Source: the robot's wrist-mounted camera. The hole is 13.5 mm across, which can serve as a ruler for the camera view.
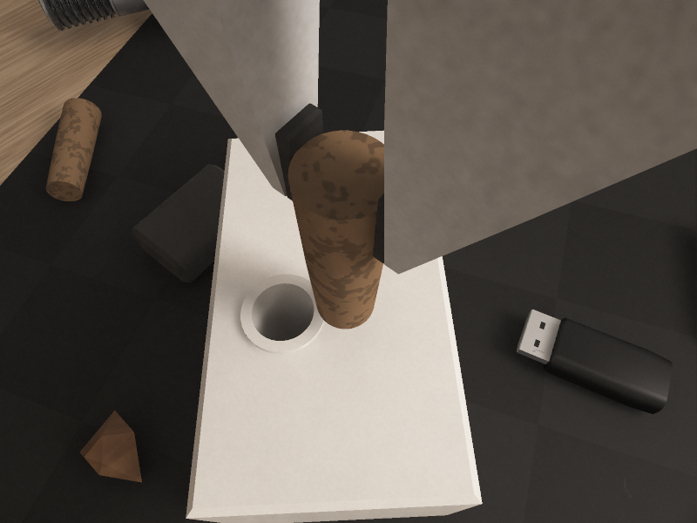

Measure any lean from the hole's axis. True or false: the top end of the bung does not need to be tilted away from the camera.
False

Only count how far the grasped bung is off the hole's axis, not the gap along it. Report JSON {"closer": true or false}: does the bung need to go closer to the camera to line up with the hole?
{"closer": false}

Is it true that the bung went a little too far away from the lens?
No

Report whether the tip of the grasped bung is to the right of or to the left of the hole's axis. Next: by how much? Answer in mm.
right, 13 mm

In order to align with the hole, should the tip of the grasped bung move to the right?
no

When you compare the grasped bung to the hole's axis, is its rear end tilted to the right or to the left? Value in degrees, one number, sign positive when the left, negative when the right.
-1.1

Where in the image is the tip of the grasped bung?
(345, 301)

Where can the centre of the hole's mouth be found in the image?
(282, 311)

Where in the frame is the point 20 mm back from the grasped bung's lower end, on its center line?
(344, 253)

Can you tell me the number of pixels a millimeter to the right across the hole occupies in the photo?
4.7

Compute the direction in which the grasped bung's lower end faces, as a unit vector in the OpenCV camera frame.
[0.00, 0.46, 0.89]

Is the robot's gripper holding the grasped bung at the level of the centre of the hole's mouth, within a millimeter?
no

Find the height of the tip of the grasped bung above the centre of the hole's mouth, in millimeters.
8 mm

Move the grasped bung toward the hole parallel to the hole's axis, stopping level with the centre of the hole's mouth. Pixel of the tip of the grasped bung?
(346, 317)
